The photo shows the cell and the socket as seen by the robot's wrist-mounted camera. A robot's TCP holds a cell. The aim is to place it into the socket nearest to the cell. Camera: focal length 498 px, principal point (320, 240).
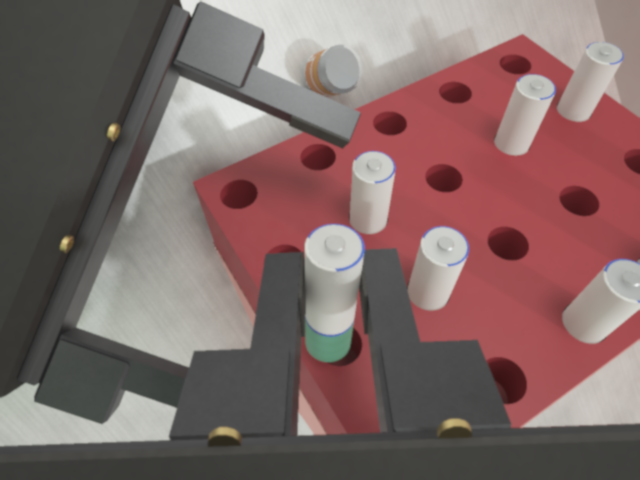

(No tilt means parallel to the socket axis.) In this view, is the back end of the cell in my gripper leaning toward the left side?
No
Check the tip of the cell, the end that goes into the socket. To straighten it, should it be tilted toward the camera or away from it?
Away from it
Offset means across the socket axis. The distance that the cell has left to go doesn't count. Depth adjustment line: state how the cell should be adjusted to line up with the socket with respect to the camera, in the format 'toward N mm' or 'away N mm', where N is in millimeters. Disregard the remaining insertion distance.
away 1.7 mm
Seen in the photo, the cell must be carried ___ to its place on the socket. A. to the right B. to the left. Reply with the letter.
A
